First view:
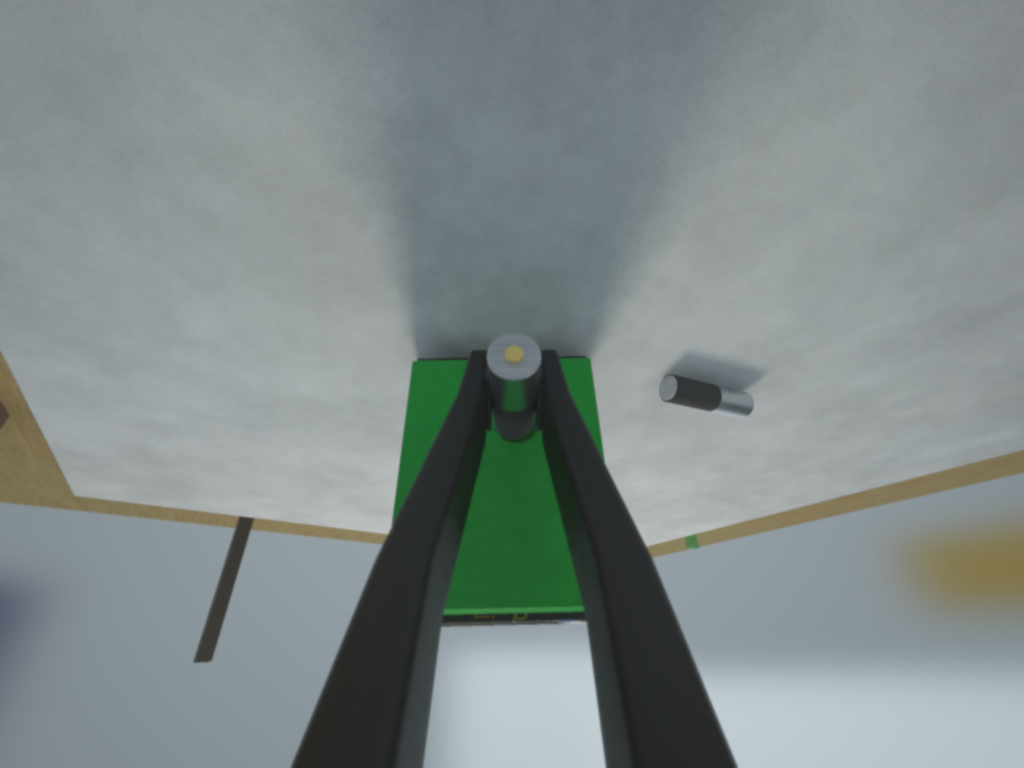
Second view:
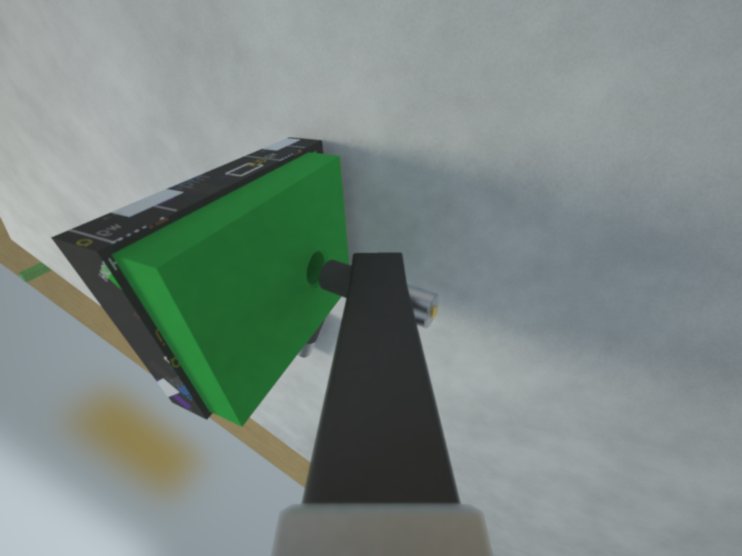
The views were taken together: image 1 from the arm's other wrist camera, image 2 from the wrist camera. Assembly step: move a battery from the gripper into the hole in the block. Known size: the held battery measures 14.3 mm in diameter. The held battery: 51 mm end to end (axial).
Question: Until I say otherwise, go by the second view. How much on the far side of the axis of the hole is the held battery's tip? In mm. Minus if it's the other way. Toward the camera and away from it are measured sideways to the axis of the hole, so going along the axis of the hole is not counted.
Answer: -3.4
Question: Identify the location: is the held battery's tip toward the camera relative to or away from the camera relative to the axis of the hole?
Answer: Toward
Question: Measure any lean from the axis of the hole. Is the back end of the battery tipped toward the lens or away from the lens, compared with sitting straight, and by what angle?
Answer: Toward the lens, 5°
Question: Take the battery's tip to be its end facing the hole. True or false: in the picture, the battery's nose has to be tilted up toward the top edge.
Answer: False
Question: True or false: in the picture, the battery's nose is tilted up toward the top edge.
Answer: True
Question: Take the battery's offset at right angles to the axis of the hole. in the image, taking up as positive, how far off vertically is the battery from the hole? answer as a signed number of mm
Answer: -1.5 mm
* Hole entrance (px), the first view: (516, 422)
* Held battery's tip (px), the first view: (513, 421)
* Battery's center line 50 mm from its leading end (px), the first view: (513, 355)
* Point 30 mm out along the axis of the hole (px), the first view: (517, 380)
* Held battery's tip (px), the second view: (328, 274)
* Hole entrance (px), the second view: (318, 268)
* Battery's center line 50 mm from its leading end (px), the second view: (432, 311)
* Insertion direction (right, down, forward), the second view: [-0.92, -0.22, 0.33]
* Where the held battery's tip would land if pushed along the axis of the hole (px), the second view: (313, 270)
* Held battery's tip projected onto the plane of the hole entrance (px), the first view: (513, 430)
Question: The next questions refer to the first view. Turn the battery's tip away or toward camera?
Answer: toward
